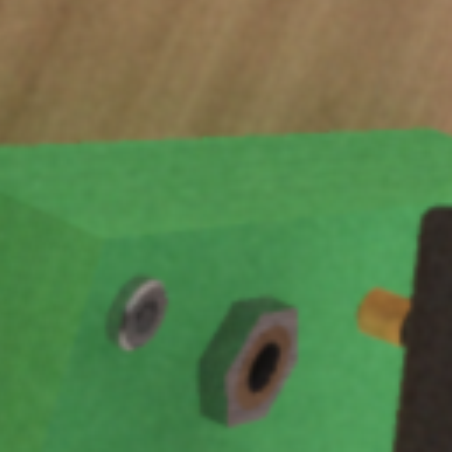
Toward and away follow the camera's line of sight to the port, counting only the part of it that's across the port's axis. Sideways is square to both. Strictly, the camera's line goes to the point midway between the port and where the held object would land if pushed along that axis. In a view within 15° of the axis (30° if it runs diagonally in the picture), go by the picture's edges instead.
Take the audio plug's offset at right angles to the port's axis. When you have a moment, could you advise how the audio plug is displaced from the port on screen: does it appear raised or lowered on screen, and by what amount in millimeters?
Raised, 7 mm
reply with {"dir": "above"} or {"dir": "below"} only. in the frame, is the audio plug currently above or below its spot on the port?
{"dir": "above"}
